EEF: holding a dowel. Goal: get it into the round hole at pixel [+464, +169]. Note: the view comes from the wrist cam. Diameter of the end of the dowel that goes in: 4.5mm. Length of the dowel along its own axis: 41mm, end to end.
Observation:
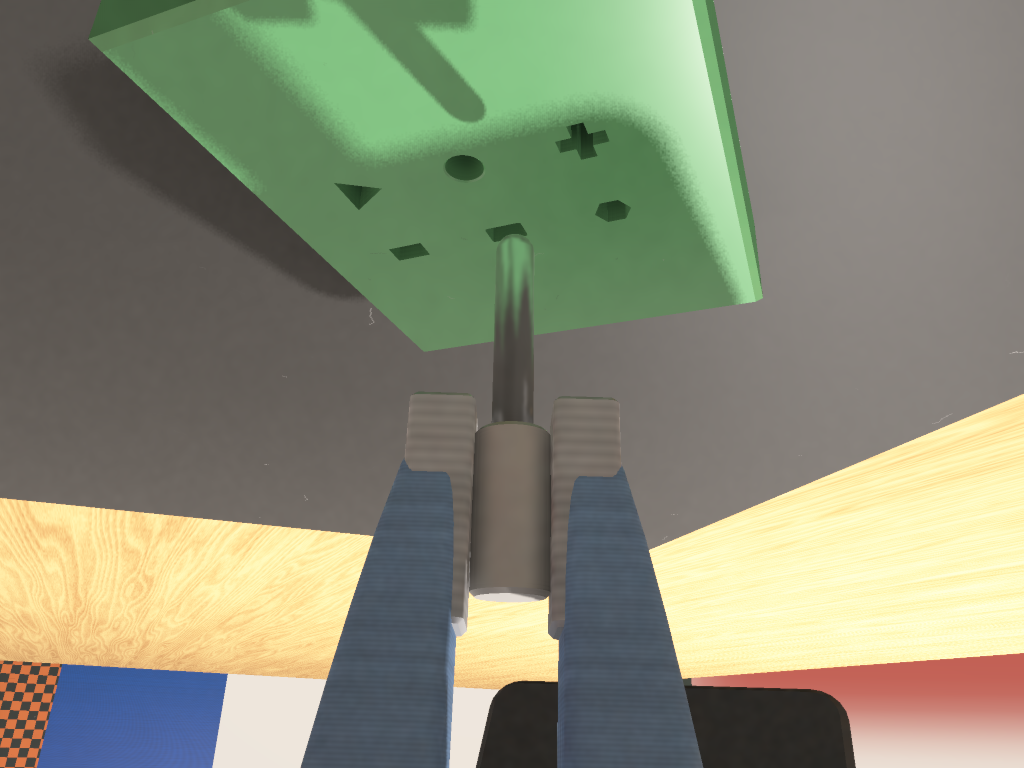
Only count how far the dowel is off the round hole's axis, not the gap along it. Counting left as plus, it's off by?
-6.6 mm
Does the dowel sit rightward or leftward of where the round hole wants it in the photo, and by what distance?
Rightward, 6.6 mm
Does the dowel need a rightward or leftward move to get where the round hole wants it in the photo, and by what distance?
Leftward, 6.6 mm
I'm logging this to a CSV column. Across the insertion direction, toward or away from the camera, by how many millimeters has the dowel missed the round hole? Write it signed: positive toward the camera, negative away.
1.5
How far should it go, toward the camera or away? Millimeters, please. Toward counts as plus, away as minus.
-1.5 mm
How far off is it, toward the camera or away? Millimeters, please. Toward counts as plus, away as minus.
+1.5 mm
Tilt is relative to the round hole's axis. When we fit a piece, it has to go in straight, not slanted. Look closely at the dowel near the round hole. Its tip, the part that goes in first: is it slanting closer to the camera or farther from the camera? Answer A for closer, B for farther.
A
